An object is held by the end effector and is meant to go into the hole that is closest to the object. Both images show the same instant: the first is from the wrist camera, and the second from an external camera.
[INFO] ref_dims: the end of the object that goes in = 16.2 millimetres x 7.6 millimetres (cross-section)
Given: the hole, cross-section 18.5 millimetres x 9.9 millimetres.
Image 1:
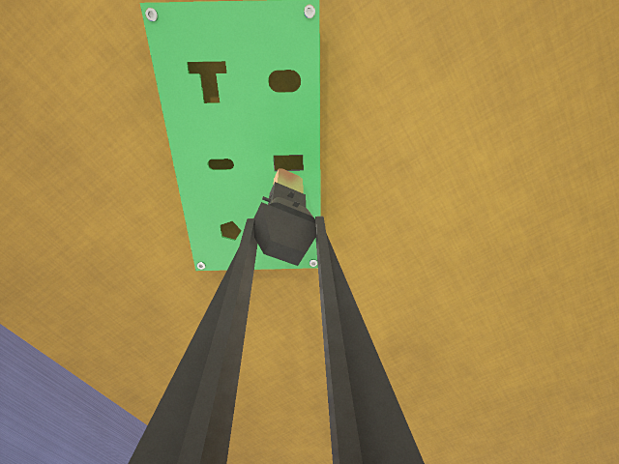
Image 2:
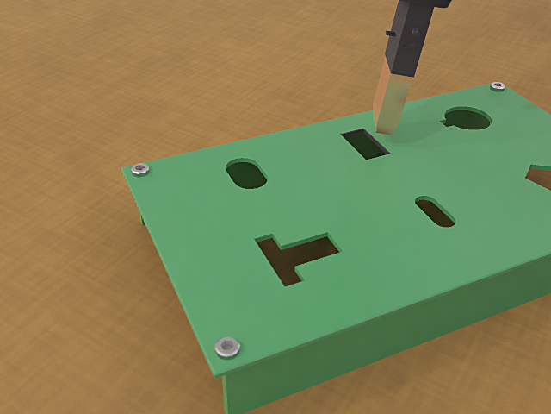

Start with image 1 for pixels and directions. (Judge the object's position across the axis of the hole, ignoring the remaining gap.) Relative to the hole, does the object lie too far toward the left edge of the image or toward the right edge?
It lies too far toward the right edge.
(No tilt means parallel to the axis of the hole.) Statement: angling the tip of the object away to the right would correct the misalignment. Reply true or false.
true
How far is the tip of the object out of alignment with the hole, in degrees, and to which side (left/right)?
3 degrees, left
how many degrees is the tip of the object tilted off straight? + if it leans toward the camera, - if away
+9°
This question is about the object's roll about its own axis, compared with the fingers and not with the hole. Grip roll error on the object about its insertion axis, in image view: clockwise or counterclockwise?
clockwise
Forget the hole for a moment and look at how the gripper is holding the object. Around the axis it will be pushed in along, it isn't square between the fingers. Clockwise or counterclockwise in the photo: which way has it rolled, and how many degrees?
clockwise, 27 degrees
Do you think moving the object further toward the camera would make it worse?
No
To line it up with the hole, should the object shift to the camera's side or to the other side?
the camera's side
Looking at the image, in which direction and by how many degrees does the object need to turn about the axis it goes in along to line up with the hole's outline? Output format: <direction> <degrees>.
counterclockwise 27
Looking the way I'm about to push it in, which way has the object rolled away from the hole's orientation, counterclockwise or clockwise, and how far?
Clockwise, 27°.
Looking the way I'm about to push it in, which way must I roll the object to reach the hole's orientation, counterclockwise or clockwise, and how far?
Counterclockwise, 27°.
